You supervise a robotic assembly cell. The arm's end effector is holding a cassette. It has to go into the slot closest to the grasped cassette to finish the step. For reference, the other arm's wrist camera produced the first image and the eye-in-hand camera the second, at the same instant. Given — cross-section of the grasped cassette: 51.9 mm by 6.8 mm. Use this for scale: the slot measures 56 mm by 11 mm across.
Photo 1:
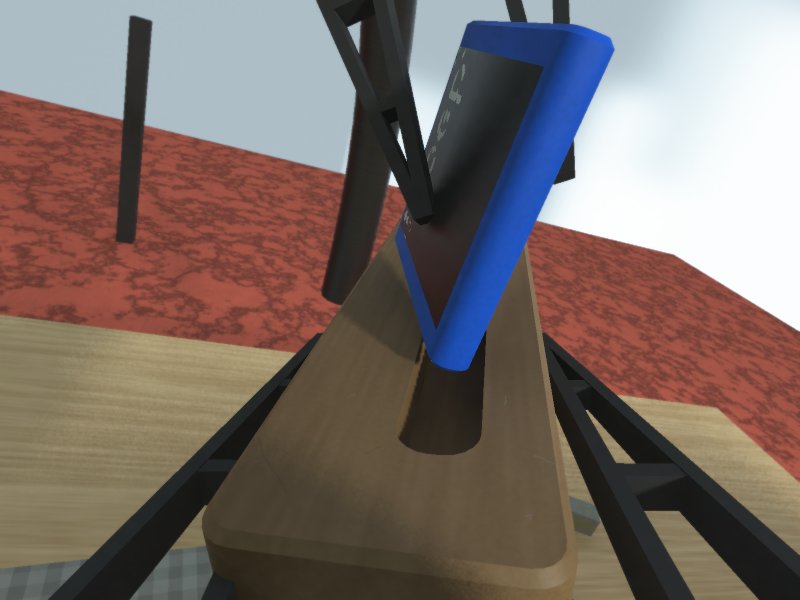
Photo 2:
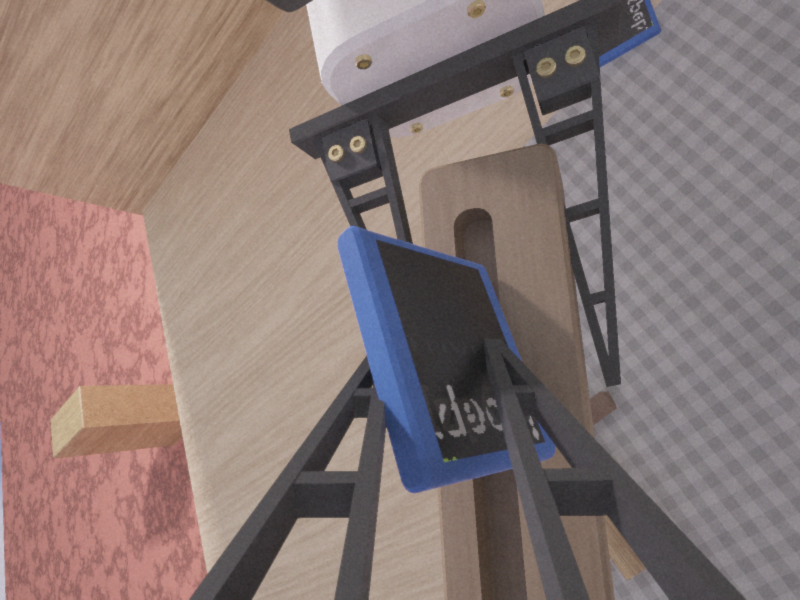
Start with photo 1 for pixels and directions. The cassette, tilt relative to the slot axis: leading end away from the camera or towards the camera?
Away

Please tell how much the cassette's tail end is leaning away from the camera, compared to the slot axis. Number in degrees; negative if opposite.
-2

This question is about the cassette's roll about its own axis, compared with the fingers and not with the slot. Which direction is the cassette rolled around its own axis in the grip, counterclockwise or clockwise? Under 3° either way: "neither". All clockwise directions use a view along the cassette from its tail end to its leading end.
Counterclockwise

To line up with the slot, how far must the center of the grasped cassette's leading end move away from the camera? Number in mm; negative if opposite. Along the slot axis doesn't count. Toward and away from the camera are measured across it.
-14.5

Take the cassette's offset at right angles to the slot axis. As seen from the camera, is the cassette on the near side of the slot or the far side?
far

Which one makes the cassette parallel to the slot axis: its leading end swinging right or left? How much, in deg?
19° right

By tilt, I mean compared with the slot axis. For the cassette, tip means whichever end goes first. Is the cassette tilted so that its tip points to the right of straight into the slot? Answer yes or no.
no

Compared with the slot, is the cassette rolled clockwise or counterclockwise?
Counterclockwise

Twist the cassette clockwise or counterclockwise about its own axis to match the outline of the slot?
Clockwise

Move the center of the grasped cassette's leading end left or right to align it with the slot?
Right
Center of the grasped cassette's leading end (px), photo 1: [422, 293]
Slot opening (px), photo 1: [452, 343]
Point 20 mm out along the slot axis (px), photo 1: [455, 229]
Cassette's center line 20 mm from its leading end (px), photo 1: [459, 196]
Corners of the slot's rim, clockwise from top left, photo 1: [437, 281], [488, 284], [480, 458], [389, 449]
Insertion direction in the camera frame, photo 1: [0.02, 0.92, 0.40]
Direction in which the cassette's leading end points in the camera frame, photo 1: [-0.31, 0.85, 0.43]
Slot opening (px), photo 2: [479, 307]
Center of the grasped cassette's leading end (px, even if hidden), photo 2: [508, 356]
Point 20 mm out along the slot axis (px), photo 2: [459, 293]
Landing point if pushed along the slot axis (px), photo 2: [510, 356]
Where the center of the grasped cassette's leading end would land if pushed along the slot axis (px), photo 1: [423, 307]

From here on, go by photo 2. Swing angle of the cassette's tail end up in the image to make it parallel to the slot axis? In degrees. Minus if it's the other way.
1
